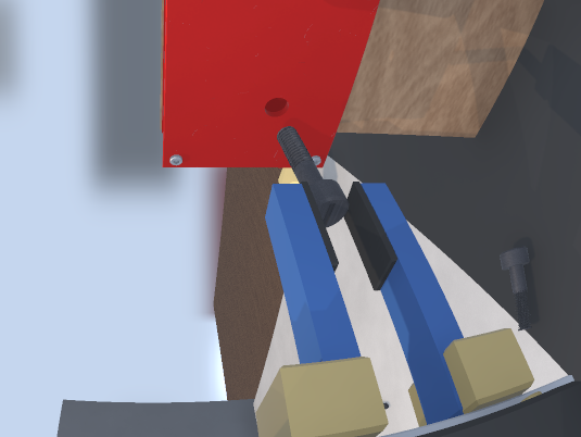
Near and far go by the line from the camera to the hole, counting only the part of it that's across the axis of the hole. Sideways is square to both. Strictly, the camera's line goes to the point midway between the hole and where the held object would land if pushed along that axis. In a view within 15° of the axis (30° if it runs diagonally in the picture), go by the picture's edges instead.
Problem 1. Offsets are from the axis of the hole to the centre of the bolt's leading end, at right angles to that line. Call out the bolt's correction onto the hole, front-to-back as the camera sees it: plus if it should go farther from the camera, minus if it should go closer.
-4.3 mm
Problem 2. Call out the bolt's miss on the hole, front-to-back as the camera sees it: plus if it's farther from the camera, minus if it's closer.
+4.3 mm
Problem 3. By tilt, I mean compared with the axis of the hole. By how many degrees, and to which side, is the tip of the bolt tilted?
8° to the left
